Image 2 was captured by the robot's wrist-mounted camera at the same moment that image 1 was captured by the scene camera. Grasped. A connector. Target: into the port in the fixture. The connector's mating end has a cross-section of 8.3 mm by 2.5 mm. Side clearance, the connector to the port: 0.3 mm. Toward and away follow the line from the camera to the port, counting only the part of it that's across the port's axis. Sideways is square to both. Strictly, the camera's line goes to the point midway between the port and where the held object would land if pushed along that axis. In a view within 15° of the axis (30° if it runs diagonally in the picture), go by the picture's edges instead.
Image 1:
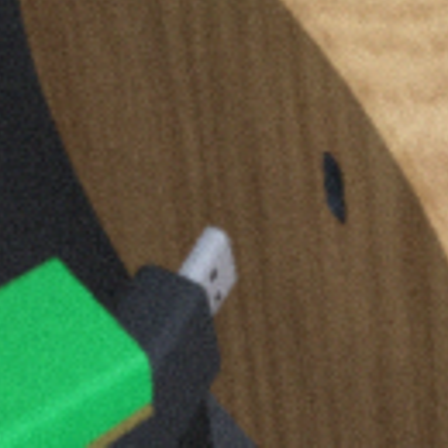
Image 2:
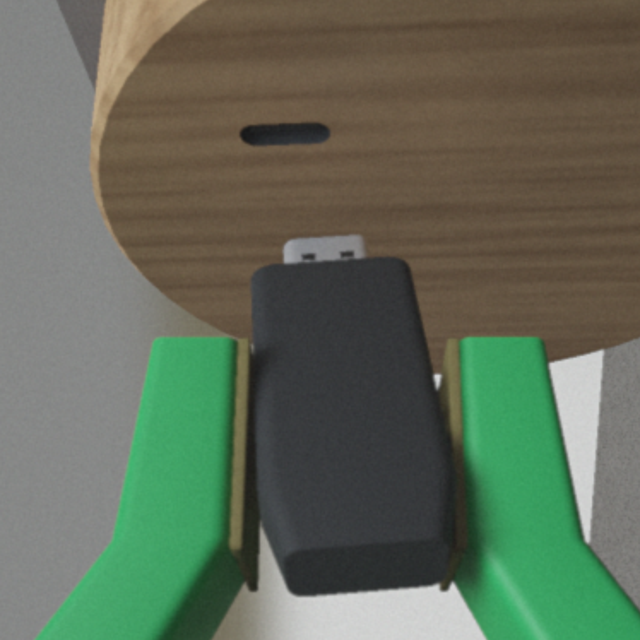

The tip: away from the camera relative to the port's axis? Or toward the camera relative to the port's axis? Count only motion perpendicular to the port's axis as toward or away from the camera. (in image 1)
Away

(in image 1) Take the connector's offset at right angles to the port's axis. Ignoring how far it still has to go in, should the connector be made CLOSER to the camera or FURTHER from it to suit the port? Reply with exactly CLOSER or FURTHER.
CLOSER

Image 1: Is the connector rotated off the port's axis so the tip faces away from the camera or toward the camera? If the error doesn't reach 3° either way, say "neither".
Away

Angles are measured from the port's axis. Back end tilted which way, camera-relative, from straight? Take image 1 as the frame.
Toward the camera.
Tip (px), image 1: (221, 252)
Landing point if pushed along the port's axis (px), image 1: (311, 192)
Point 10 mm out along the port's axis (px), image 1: (247, 246)

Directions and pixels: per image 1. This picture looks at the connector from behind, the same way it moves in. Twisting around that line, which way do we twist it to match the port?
Counterclockwise.

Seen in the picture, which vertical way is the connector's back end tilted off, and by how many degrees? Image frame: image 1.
Down, 22.0°

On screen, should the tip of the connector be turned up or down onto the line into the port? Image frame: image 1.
down
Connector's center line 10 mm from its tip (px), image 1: (166, 341)
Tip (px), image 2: (325, 246)
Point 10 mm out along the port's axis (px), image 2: (282, 221)
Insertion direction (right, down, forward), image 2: [0.00, -0.94, 0.34]
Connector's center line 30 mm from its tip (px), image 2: (354, 470)
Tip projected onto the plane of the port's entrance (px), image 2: (326, 157)
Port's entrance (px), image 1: (334, 187)
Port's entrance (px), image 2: (285, 134)

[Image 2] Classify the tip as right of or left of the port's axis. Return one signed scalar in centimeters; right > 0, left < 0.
+0.42
